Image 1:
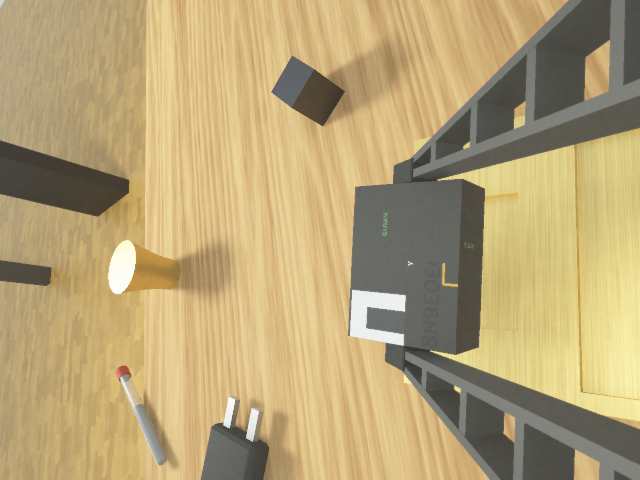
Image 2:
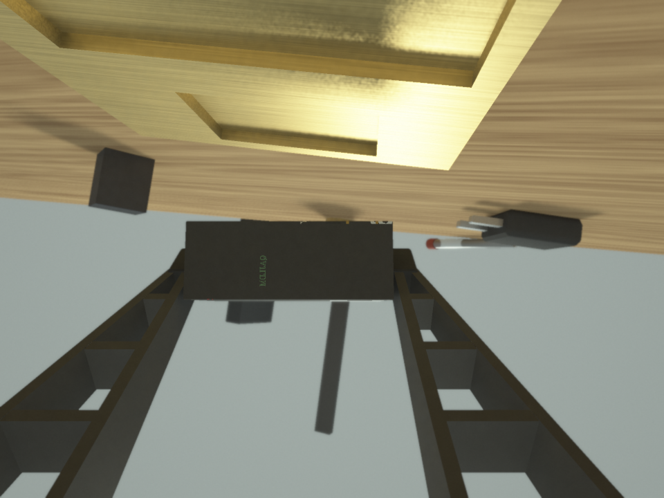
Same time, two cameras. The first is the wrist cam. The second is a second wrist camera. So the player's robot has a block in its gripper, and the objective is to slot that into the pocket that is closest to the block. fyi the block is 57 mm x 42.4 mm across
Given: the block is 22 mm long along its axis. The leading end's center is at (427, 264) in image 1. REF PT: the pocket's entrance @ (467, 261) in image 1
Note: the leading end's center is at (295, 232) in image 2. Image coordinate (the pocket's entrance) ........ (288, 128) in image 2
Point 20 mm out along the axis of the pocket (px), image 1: (447, 253)
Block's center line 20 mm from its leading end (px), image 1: (402, 263)
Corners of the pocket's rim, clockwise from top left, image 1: (425, 203), (518, 192), (518, 331), (420, 324)
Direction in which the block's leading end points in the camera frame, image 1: [0.63, 0.06, 0.78]
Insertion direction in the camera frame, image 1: [0.65, 0.20, 0.74]
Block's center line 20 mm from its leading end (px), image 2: (294, 295)
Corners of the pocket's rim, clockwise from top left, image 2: (175, 92), (379, 113), (376, 156), (221, 139)
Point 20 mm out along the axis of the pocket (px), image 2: (279, 189)
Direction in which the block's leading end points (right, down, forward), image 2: [0.00, -0.99, 0.12]
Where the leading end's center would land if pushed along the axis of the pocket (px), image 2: (309, 132)
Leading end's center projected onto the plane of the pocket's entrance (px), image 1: (462, 276)

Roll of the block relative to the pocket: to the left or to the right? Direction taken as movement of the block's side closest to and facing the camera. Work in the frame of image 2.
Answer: Right

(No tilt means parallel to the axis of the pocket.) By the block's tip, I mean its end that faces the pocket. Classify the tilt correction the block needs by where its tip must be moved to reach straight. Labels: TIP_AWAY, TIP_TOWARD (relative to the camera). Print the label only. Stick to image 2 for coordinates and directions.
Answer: TIP_TOWARD

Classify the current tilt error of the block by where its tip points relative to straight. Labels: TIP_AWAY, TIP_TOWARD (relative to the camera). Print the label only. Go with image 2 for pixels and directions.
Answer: TIP_AWAY

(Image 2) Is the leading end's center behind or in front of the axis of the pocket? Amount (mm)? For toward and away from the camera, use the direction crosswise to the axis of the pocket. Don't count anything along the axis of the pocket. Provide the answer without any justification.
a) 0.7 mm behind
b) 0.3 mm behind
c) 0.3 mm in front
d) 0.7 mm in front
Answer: a

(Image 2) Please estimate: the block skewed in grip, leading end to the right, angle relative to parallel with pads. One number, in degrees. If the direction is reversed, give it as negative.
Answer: 0

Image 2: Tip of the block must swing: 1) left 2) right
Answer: 2

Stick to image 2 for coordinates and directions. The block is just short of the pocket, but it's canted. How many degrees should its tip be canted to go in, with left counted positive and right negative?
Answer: -7°

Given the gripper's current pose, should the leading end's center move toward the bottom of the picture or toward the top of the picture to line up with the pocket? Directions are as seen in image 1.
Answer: Up

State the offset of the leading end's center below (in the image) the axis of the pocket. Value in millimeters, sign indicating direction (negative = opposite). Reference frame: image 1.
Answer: +6.9
